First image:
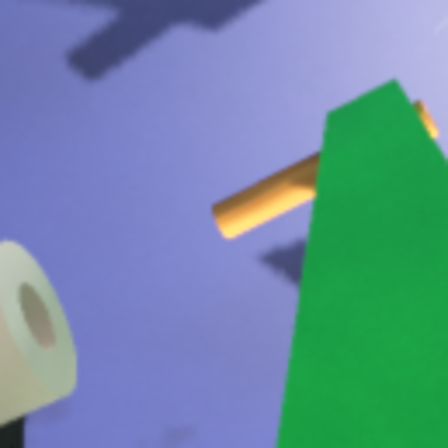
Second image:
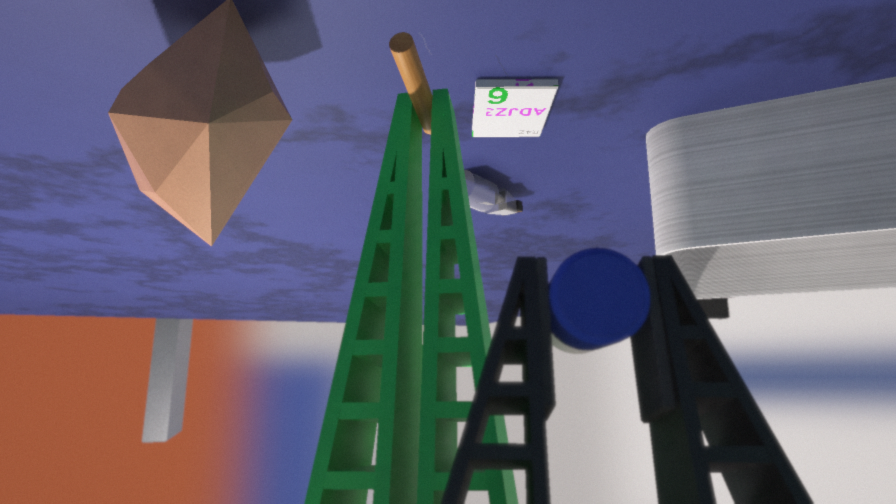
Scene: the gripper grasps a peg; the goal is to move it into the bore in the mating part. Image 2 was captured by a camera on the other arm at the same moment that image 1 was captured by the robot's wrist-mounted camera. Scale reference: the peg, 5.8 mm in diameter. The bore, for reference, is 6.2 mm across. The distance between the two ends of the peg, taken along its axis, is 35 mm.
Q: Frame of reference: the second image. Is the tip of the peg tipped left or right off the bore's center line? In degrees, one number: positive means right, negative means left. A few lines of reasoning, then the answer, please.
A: Tip at (401, 42)
30 mm back along its center line: (428, 115)
If it were straight, that would be at (418, 107)
The difference has a component of 10.1 px right
At about 3.52 px/mm, that's 10.1 / 3.52 = 2.9 mm
Its tail end leans asin(2.9 / 30) = 6° that way, so its tip points left
=> -6

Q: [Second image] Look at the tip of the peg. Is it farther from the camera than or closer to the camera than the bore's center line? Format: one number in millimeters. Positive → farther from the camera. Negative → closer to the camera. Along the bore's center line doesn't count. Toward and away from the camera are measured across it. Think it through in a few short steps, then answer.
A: The second image: tip at (401, 42), bore at (575, 315)
The first image: tip at (221, 221), bore at (37, 316)
Let g be the gap along the axis, d the offset away from the second image's camera, and s the offset to the right in the second image
s ≈ -32.4 mm
In the second image it looks -10.6 mm out along the axis: 0.2 g - 0.58 d - 0.79 s = -10.6
In the first image it looks 30.5 mm out along the axis: 0.94 g + 0.29 d - 0.15 s = 30.5
Solving: g = 7.3 mm, d = 64.9 mm
=> 64.9

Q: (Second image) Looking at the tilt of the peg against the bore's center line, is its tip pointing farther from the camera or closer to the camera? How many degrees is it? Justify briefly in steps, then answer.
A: Tip at (401, 42)
30 mm back along its center line: (428, 115)
If it were straight, that would be at (418, 107)
The difference has a component of 9.4 px closer to the camera
At about 3.21 px/mm, that's 9.4 / 3.21 = 2.9 mm
Its tail end leans asin(2.9 / 30) = 6° that way, so its tip points farther from the camera
=> Farther, 6°
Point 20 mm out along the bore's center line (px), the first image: (250, 220)
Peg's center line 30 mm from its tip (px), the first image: (398, 132)
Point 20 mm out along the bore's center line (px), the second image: (561, 326)
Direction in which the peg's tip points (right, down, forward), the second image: [-0.17, -0.32, -0.93]
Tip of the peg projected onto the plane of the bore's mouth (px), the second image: (395, 22)
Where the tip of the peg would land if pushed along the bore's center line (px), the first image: (180, 239)

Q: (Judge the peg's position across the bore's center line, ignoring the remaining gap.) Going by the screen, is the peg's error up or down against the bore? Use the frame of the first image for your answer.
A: The error is up on the screen.

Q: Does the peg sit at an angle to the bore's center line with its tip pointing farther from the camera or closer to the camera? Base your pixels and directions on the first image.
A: Farther
